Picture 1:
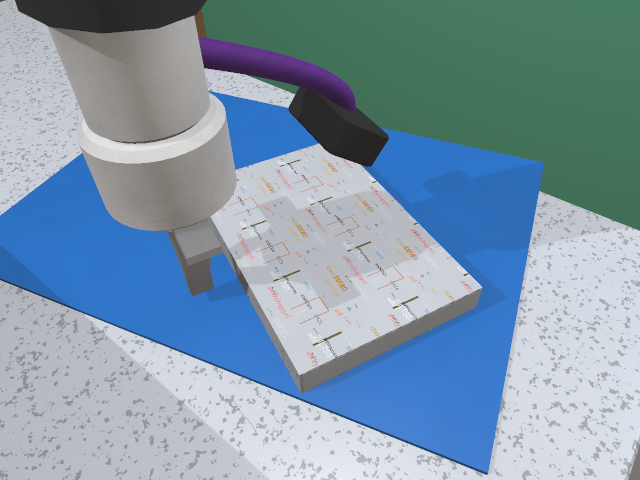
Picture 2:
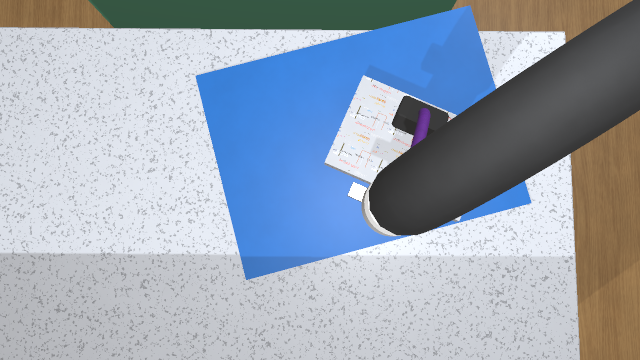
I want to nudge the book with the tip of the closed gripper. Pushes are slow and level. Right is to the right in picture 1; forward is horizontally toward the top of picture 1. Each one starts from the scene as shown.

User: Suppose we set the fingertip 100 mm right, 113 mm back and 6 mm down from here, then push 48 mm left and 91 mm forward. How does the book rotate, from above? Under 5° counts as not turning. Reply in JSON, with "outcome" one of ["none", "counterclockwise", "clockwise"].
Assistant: {"outcome": "clockwise"}

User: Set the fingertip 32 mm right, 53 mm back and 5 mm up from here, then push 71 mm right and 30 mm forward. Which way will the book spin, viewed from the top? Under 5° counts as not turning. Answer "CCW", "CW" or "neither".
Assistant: CCW

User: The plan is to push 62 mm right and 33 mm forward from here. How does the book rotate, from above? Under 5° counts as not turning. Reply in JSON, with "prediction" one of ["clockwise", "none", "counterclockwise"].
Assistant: {"prediction": "none"}

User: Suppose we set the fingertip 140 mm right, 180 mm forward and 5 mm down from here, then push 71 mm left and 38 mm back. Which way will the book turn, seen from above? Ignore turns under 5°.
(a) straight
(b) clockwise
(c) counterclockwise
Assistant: c

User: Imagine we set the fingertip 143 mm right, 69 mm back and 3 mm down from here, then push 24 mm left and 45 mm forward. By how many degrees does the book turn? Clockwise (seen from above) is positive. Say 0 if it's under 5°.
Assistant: 0

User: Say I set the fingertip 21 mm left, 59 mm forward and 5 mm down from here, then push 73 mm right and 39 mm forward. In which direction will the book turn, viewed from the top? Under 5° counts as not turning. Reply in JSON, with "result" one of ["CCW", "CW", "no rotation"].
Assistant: {"result": "CW"}

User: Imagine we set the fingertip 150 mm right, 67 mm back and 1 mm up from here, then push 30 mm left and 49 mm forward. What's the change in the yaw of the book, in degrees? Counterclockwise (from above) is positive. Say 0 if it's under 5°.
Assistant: 0

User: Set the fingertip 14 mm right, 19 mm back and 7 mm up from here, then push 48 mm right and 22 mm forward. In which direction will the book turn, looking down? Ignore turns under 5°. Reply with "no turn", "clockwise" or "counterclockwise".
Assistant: counterclockwise

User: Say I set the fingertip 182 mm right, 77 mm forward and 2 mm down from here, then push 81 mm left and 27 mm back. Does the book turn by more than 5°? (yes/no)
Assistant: no

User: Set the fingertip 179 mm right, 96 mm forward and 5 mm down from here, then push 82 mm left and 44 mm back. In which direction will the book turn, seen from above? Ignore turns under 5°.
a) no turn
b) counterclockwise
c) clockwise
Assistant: a

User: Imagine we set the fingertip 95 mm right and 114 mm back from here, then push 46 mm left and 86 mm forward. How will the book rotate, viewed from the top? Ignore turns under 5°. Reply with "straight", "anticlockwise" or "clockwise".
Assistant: clockwise

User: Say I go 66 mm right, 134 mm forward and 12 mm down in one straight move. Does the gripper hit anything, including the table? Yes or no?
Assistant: Yes
